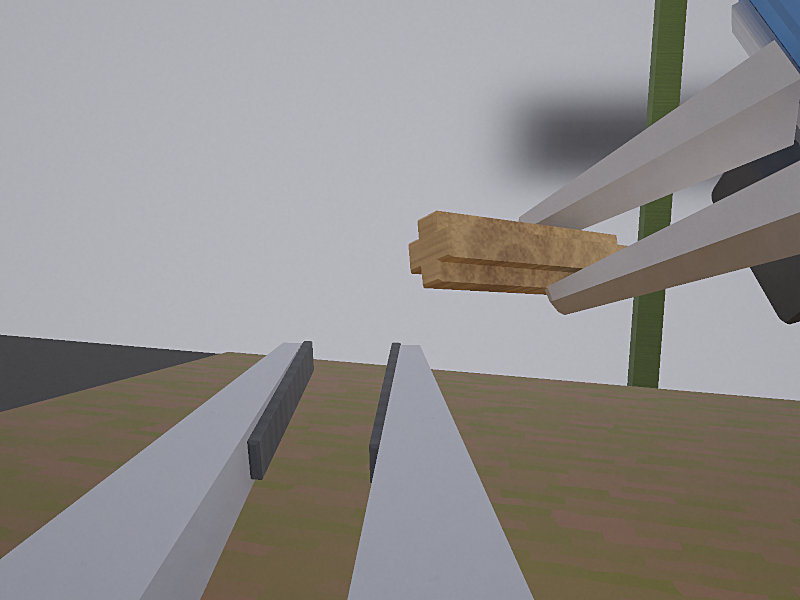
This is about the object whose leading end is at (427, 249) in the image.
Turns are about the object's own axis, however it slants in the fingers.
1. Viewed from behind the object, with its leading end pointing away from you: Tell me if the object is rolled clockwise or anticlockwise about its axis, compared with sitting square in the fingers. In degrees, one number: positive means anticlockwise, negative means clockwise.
19

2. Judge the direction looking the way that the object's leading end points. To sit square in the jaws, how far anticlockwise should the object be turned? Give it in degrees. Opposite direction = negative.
-19

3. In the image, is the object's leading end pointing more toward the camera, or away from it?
toward

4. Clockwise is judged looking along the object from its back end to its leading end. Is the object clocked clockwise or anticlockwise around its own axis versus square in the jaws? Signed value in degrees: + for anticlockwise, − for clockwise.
19

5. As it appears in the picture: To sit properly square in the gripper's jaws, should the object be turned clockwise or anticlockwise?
anticlockwise
